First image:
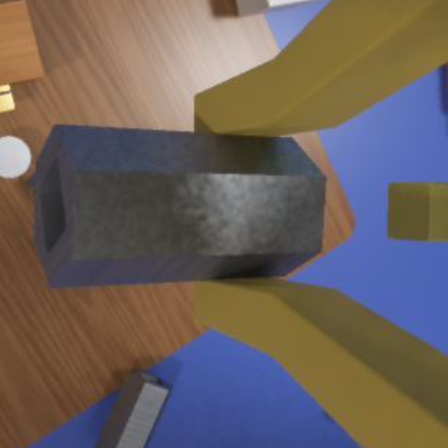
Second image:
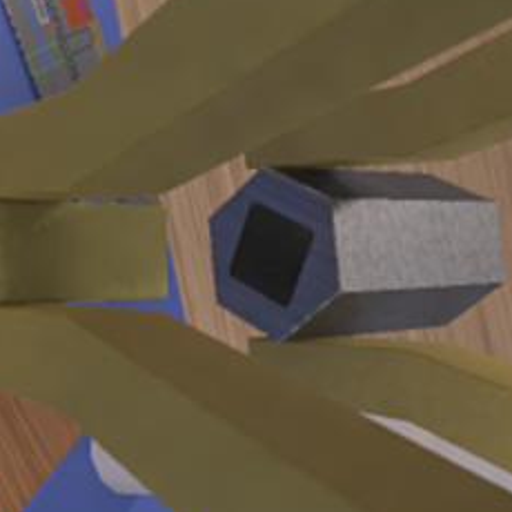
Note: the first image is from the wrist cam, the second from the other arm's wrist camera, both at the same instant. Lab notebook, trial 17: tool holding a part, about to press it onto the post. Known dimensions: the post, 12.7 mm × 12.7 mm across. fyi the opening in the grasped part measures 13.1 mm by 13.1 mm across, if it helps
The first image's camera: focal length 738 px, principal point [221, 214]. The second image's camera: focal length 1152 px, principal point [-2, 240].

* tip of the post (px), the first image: [407, 211]
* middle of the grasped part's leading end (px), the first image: [289, 207]
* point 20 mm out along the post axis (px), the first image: [335, 209]
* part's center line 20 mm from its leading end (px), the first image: [199, 207]
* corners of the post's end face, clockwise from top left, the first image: [388, 182], [429, 181], [428, 241], [387, 239]
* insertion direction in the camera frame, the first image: [0.87, 0.02, 0.50]
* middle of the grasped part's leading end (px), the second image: [269, 253]
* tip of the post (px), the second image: [134, 252]
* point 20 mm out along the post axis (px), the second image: [231, 253]
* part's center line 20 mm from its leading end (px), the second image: [346, 251]
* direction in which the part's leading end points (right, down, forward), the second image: [-0.78, 0.01, -0.62]
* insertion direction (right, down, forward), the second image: [-0.80, -0.01, -0.60]
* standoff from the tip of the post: 30.4 mm
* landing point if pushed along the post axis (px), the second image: [127, 252]
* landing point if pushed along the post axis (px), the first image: [402, 210]
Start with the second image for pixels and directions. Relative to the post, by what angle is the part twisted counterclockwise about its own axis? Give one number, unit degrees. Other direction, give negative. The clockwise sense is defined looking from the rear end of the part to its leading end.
24.2
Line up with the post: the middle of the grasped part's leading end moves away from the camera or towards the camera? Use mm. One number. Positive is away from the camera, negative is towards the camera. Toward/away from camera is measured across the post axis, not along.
-1.5
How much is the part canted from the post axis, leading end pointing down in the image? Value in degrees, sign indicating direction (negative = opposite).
1.2
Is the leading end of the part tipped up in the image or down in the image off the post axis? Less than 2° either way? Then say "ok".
ok
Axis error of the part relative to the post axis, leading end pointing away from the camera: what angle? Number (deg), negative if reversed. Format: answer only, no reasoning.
-1.7
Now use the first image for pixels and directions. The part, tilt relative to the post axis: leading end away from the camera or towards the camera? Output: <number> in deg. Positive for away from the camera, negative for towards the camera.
-1.7
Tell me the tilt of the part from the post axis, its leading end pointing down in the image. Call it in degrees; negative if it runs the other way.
-1.2
